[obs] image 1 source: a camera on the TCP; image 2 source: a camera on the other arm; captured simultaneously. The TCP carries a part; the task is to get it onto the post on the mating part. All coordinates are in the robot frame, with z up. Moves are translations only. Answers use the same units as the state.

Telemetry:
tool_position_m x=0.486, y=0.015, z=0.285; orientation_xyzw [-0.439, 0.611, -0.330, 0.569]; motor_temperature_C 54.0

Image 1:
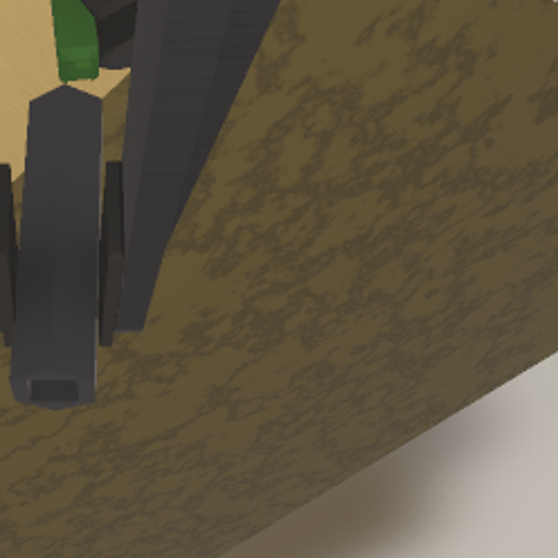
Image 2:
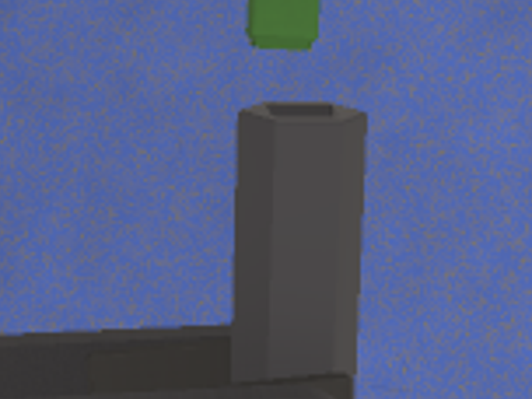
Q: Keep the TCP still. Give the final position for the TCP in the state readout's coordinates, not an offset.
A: x=0.486, y=0.015, z=0.285
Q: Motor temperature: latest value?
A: 54.0 C
